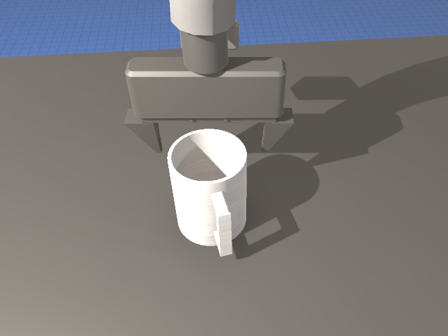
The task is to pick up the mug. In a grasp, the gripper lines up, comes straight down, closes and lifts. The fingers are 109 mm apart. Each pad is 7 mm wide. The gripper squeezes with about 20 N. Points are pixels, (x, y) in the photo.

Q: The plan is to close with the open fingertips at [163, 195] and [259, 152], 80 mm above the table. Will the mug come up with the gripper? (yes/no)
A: yes
